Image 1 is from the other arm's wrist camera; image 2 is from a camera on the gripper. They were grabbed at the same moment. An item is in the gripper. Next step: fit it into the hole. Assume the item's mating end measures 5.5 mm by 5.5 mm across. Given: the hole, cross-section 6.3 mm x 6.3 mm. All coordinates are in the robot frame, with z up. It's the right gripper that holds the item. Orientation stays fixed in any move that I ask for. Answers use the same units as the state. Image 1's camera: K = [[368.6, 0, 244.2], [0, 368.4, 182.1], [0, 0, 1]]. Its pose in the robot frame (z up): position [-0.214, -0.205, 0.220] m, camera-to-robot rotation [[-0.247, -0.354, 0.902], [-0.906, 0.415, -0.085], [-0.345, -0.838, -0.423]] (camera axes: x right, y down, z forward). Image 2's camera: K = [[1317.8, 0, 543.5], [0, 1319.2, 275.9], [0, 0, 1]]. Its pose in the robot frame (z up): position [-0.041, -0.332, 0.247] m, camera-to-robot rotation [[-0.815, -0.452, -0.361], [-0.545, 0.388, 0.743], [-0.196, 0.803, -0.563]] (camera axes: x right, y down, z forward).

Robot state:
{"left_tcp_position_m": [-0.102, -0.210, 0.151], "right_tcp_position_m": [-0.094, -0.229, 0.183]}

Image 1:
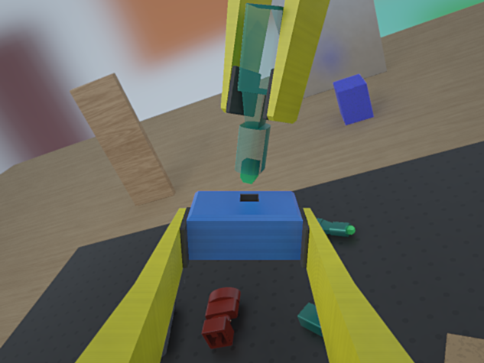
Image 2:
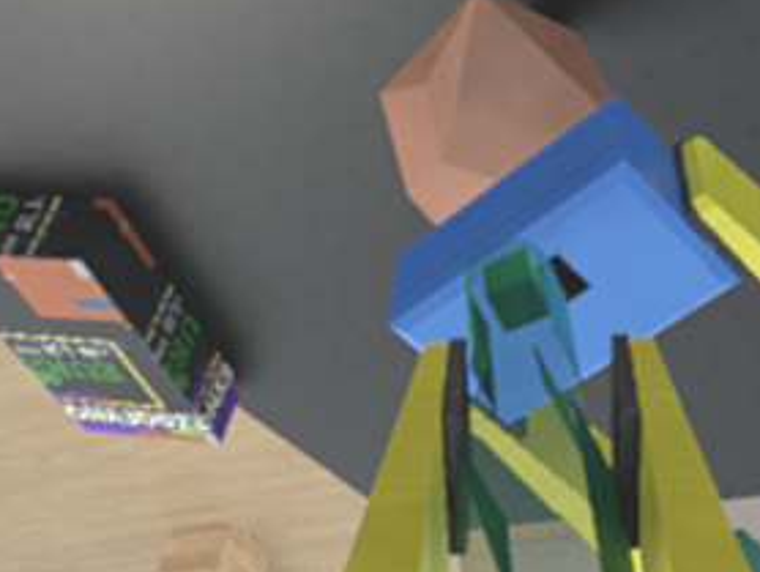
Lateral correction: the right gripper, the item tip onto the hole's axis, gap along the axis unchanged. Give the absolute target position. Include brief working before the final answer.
Now at [-0.094, -0.229, 0.183]
Move by [-0.007, 0.001, 0.001]
x: -0.094 - 0.007 = -0.101
y: -0.229 + 0.001 = -0.228
z: 0.183 + 0.001 = 0.184
Answer: [-0.101, -0.228, 0.184]
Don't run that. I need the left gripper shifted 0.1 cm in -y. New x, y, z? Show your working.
Now at [-0.102, -0.210, 0.151]
Move by [0.000, -0.001, 0.000]
x: -0.102 + 0.000 = -0.102
y: -0.210 - 0.001 = -0.211
z: 0.151 + 0.000 = 0.151
Answer: [-0.102, -0.211, 0.151]
